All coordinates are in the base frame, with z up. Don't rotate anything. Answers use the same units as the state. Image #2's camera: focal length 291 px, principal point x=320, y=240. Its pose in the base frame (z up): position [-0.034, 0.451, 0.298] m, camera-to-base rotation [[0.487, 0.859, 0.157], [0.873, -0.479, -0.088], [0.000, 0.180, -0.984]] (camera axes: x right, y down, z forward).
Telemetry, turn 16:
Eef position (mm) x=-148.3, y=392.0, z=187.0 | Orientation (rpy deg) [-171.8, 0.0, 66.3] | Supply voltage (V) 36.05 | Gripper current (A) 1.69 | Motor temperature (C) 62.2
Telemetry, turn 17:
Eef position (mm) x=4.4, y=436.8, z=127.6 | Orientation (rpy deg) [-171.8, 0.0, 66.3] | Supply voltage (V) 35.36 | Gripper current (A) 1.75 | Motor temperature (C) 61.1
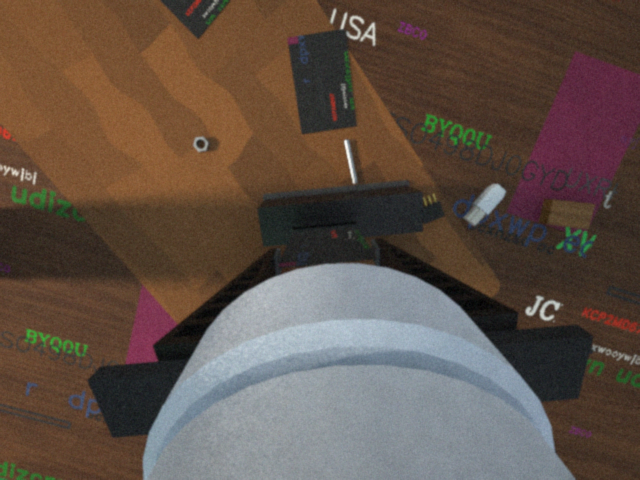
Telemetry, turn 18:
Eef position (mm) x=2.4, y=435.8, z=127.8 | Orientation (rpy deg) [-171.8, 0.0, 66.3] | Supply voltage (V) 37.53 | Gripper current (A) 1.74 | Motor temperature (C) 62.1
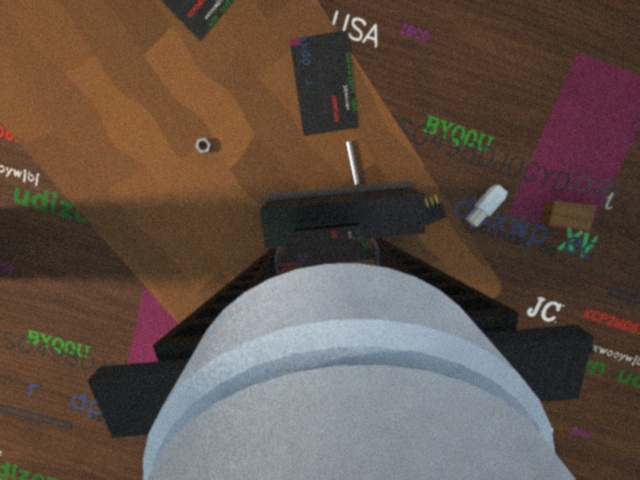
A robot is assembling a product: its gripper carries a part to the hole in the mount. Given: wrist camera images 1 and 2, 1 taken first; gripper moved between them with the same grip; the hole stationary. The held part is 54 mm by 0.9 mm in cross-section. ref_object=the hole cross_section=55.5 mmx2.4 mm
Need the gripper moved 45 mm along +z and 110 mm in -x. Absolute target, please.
x=-107.6, y=435.8, z=172.8
